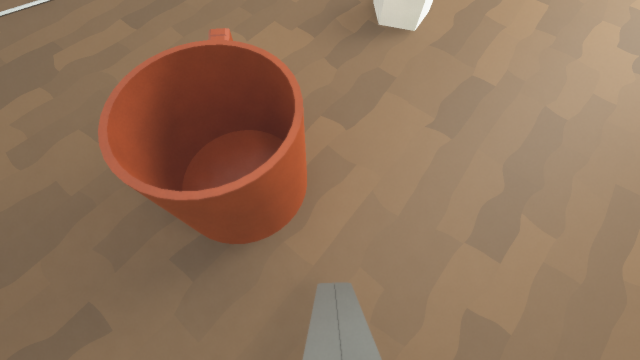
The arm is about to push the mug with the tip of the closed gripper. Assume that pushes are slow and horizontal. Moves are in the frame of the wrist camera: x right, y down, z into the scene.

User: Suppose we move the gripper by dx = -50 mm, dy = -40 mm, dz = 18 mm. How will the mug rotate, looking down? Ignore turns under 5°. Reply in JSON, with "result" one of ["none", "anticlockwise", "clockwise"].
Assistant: {"result": "clockwise"}
